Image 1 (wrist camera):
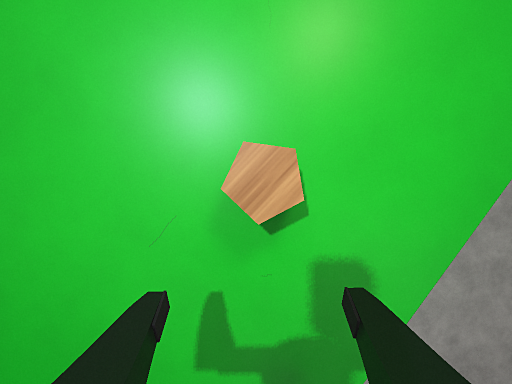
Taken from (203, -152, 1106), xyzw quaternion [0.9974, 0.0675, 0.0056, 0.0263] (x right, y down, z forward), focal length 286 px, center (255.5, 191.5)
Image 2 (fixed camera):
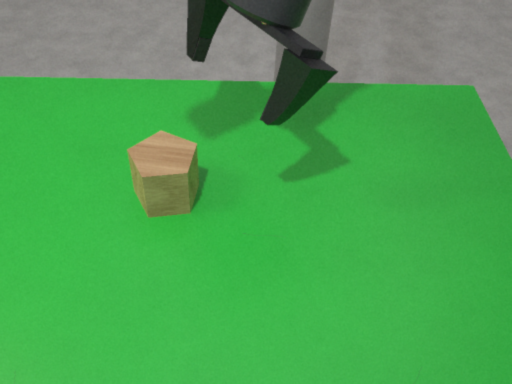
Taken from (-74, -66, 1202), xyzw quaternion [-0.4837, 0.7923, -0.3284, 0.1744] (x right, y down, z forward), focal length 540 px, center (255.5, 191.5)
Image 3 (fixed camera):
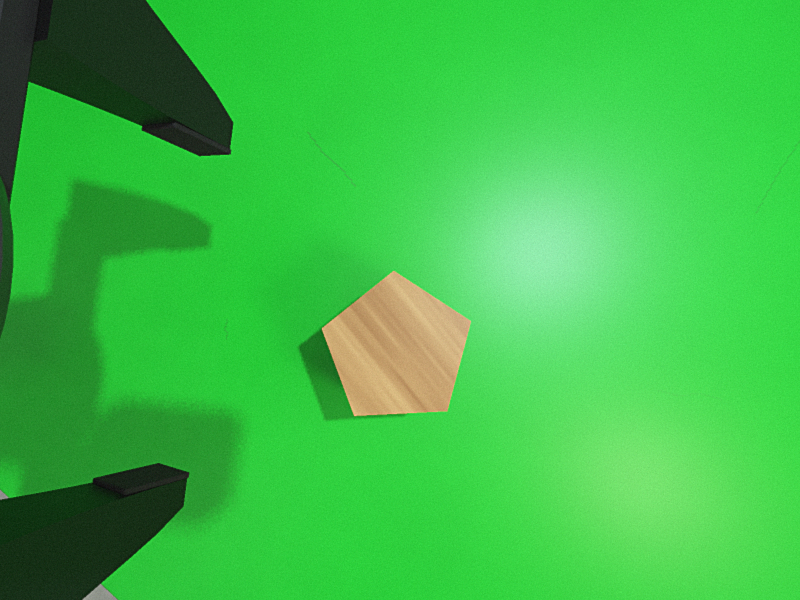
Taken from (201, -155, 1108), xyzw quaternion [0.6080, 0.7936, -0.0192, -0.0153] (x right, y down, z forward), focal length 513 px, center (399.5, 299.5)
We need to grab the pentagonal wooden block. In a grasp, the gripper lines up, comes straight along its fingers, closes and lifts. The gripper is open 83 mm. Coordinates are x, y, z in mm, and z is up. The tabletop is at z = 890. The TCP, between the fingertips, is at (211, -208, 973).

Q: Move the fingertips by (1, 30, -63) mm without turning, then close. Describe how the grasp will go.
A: It slips out as the fingers close.

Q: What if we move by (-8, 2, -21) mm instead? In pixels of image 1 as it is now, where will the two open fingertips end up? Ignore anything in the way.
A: (164, 276) and (316, 274)

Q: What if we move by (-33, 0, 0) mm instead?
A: (98, 289) and (273, 286)

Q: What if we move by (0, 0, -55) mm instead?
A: (193, 263) and (317, 261)

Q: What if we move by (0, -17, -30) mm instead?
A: (180, 305) and (322, 302)

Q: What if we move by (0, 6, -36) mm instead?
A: (187, 262) and (325, 260)

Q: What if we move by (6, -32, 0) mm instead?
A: (172, 365) and (344, 362)

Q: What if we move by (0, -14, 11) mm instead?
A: (157, 340) and (346, 336)
